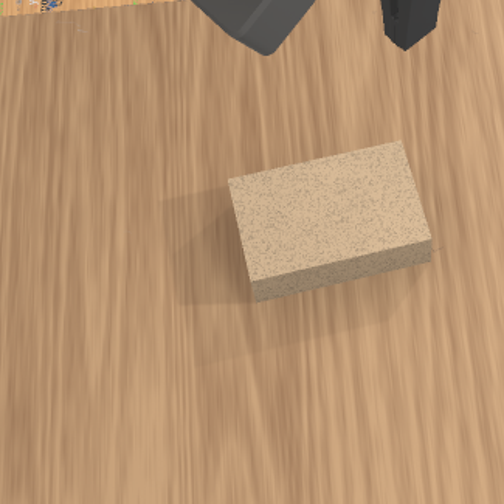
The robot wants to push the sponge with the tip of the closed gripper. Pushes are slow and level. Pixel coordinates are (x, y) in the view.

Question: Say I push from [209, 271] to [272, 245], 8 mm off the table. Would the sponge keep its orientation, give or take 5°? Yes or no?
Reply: Yes
